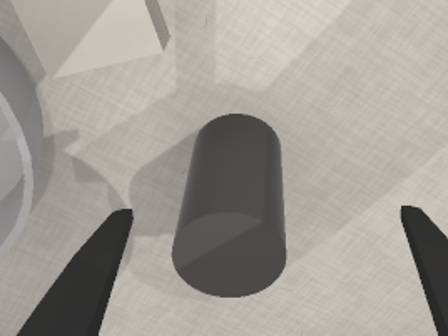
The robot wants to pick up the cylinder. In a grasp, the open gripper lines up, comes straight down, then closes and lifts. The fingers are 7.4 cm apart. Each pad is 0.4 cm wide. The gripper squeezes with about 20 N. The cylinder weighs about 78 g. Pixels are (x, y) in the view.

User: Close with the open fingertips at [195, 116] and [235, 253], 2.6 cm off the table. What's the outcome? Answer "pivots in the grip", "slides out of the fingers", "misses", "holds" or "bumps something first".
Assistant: holds
